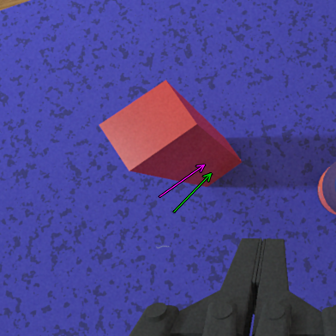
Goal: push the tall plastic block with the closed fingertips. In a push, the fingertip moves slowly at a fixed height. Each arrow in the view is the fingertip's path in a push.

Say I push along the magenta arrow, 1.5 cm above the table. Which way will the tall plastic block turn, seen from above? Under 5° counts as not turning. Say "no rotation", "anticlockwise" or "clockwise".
no rotation
